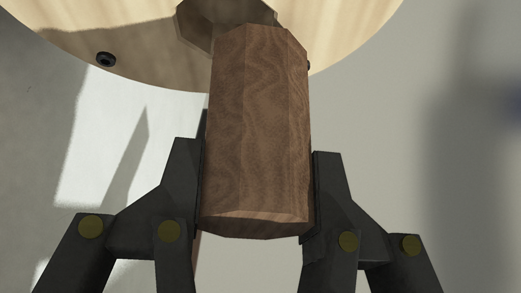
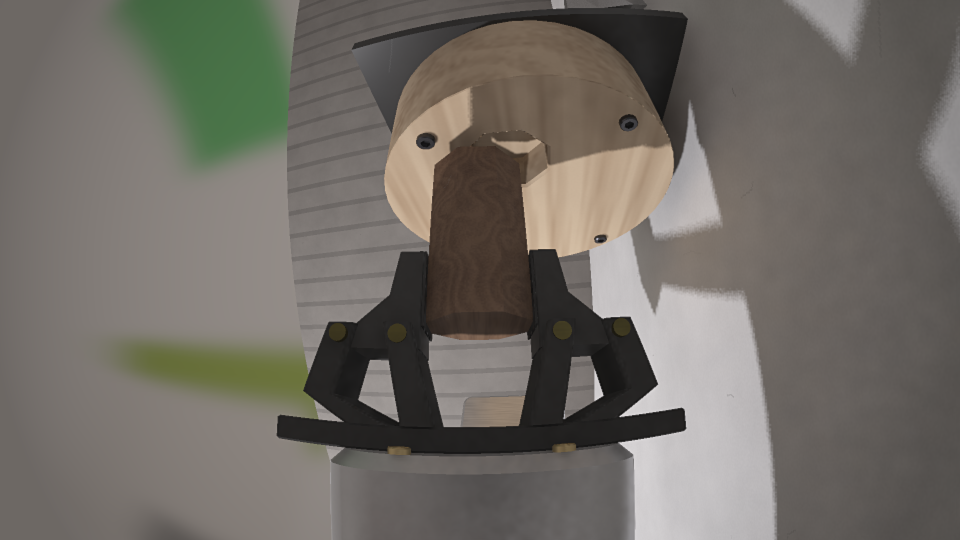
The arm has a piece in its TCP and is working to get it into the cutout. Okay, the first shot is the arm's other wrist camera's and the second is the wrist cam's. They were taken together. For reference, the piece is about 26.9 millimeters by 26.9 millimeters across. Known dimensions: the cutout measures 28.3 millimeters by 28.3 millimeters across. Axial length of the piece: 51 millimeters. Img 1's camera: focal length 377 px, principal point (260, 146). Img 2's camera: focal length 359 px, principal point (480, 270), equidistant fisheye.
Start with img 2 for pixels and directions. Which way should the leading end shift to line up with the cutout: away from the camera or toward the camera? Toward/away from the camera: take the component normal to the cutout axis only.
away
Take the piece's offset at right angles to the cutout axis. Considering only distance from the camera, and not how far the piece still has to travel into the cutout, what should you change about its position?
Move it farther from the camera
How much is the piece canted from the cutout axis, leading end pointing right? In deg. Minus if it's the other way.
0
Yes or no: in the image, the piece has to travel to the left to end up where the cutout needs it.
No
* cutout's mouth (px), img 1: (225, 27)
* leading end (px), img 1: (258, 57)
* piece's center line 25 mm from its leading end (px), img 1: (256, 131)
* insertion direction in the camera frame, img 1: [0.02, -0.90, 0.44]
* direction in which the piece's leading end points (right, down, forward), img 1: [0.02, -0.90, 0.44]
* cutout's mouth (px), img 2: (507, 162)
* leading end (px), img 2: (477, 174)
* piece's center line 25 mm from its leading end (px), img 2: (478, 240)
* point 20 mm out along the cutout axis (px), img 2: (510, 209)
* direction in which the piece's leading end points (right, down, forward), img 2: [-0.02, -0.91, 0.42]
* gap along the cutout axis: 8 mm
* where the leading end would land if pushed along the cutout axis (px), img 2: (476, 158)
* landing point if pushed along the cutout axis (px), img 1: (258, 37)
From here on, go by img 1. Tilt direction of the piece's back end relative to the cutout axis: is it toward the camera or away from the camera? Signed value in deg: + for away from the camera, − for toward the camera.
0
